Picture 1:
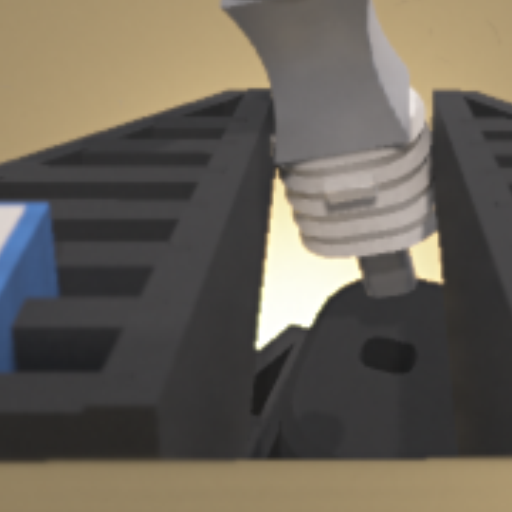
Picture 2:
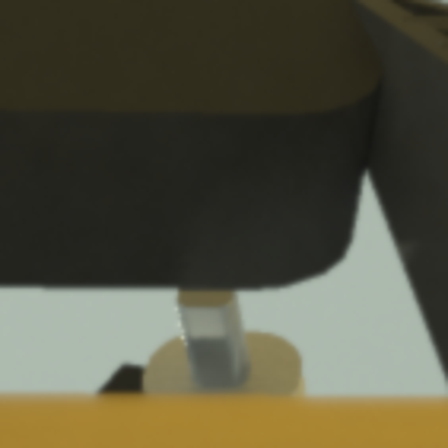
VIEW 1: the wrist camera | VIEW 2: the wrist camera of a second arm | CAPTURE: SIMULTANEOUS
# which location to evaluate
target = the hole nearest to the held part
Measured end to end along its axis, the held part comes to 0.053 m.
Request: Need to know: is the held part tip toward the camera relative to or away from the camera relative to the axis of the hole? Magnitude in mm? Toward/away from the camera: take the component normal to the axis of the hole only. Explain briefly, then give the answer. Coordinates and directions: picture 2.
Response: Picture 2: tip at (205, 293), hole at (216, 187)
Picture 1: tip at (391, 283), hole at (388, 354)
Let g be the gap along the axis, d the offset away from picture 2's camera, and s the offset to the right in picture 2
s ≈ 0.2 mm
In picture 2 it looks 9.2 mm out along the axis: 0.84 g - 0.54 d = 9.2
In picture 1 it looks 7.0 mm out along the axis: 0.63 g + 0.77 d + 0.01 s = 7.0
Solving: g = 11.0 mm, d = 0.1 mm
Answer: away, 0.1 mm
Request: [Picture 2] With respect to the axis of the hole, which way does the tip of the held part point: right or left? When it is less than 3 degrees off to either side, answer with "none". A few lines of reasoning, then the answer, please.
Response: Tip at (205, 293)
10 mm back along its center line: (223, 380)
If it were straight, that would be at (194, 382)
The difference has a component of 28.0 px right
At about 11.21 px/mm, that's 28.0 / 11.21 = 2.5 mm
Its tail end leans asin(2.5 / 10) = 14° that way, so its tip points left
Answer: left
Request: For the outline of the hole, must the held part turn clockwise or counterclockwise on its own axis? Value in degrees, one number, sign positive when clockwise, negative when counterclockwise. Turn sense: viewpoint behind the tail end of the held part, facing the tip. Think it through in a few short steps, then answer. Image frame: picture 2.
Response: Across its tip, its midline runs from (176, 293) to (235, 293)
Matched to the hole, that would run from (176, 299) to (235, 287)
So it's rolled about 17° counterclockwise
Answer: 17
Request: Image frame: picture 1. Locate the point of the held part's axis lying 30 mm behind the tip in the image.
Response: (318, 30)
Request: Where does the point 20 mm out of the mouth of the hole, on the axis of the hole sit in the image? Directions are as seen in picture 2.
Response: (193, 373)
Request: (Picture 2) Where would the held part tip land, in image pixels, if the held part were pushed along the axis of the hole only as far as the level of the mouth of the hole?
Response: (218, 187)
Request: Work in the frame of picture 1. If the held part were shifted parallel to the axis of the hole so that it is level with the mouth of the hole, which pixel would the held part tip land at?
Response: (386, 354)
